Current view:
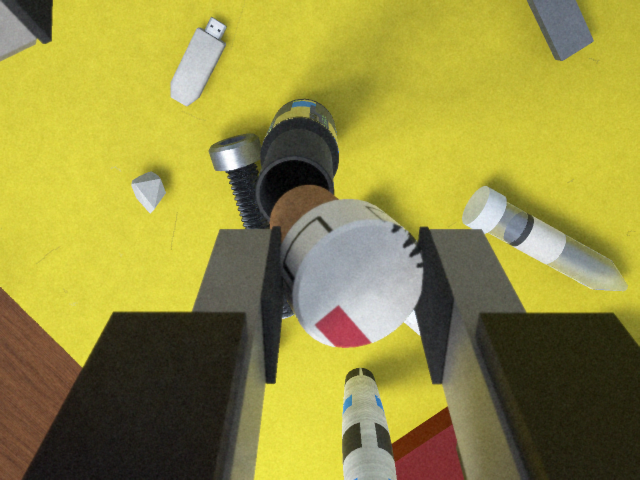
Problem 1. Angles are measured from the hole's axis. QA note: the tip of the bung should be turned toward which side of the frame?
Right

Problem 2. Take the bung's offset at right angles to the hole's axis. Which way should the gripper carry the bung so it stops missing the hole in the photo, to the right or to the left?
It should carry it to the left.

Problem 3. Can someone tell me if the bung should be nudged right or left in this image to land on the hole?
It should be nudged left.

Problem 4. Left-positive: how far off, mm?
-4 mm
